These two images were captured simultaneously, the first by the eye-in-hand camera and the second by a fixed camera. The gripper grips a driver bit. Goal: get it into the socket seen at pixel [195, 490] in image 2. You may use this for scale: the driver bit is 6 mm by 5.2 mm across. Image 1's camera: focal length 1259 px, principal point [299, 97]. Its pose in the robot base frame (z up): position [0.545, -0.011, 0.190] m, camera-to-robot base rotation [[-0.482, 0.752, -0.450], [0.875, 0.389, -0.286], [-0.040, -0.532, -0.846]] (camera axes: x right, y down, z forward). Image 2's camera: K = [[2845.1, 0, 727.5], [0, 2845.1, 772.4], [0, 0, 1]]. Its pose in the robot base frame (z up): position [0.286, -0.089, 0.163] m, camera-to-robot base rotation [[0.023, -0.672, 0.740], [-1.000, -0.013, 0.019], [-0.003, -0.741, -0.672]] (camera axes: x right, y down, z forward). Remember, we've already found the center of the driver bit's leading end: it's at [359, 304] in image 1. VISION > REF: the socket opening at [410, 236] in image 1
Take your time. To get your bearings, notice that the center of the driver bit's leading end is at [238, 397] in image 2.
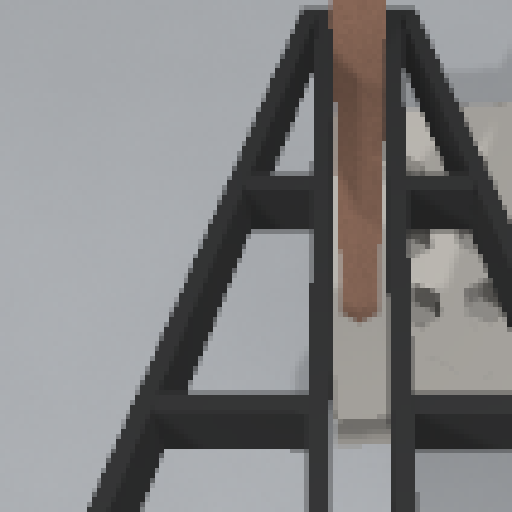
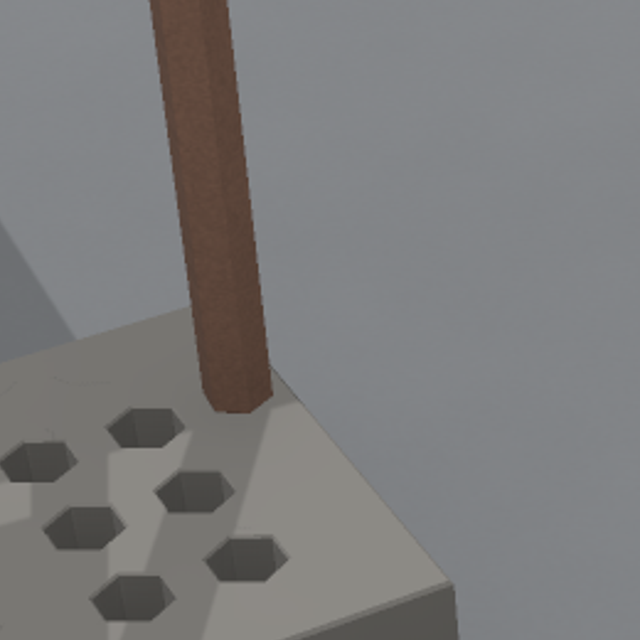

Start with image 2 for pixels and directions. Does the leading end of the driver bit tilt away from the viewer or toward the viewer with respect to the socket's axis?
Away
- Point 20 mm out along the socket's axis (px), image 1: [416, 168]
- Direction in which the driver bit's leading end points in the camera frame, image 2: [-0.02, 0.71, 0.70]
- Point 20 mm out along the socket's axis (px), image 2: [161, 278]
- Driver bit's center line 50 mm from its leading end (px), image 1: [359, 98]
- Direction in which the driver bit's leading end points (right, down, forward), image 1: [0.04, 0.57, 0.82]
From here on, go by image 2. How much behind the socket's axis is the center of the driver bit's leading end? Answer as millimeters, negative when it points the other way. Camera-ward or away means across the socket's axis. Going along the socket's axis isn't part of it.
12.0
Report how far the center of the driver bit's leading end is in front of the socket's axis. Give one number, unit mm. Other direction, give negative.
-12.0
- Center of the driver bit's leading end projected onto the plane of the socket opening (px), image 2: [238, 399]
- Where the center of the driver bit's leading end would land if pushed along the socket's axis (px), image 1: [359, 305]
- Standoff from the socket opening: 0.3 mm
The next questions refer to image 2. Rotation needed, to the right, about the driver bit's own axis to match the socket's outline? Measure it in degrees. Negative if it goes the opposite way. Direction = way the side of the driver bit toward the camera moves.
4
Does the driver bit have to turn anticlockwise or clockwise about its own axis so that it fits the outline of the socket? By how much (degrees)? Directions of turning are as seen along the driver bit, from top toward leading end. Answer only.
Anticlockwise, 4°
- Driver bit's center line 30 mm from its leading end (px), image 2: [198, 82]
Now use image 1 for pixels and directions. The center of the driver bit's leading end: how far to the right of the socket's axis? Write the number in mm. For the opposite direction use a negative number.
-6.8
